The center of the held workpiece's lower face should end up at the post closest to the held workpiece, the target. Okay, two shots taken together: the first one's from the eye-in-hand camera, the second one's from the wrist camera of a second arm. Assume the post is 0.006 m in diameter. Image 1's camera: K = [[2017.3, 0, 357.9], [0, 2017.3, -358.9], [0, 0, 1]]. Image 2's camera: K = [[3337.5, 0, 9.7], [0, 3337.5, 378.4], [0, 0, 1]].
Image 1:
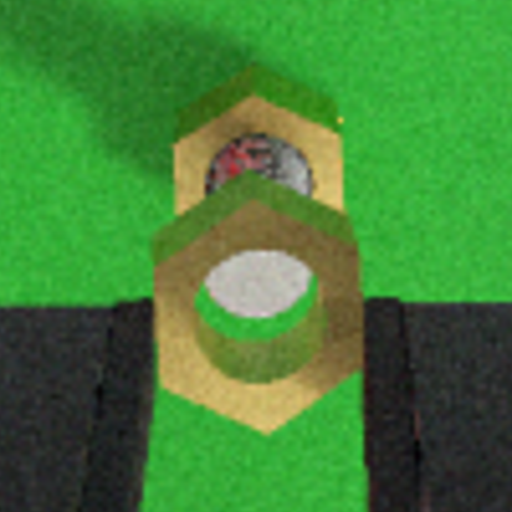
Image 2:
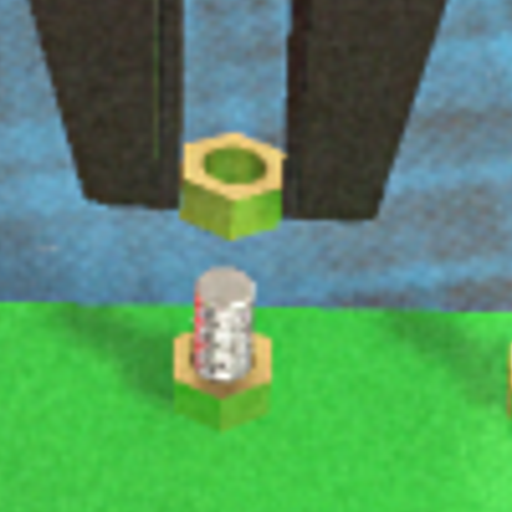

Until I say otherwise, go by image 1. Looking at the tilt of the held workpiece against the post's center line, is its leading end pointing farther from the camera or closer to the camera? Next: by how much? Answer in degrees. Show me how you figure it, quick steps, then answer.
If it were straight, the held workpiece would be seen about 28° from end-on
It's seen about 20° from end-on
Its back end leans 28 - 20 = 8° closer to the camera, so its leading end points farther from the camera
Answer: Farther, 8°
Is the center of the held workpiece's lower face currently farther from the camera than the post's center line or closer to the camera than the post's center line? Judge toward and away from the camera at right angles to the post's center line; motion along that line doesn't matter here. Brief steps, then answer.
Image 1: leading end at x=254, y=278, post at x=255, y=270
Image 2: leading end at x=229, y=208, post at x=223, y=287
Let g be the gap along the axis, d the offset away from image 1's camera, and s the offset to the right in image 1
s ≈ 0.0 mm
In image 1 it looks 0.4 mm out along the axis: 0.46 g + 0.89 d = 0.4
In image 2 it looks 7.6 mm out along the axis: 0.71 g - 0.7 d - 0.07 s = 7.6
Solving: g = 7.4 mm, d = -3.4 mm
Answer: Closer
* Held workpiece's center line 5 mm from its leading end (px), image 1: x=260, y=316
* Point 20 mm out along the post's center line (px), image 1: x=245, y=495
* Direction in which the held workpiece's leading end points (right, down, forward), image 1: [-0.10, -0.04, 0.99]
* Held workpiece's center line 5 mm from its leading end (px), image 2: x=234, y=166
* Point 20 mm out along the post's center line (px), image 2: x=227, y=134
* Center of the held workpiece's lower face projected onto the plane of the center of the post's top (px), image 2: x=227, y=263
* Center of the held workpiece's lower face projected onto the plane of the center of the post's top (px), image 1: x=257, y=209
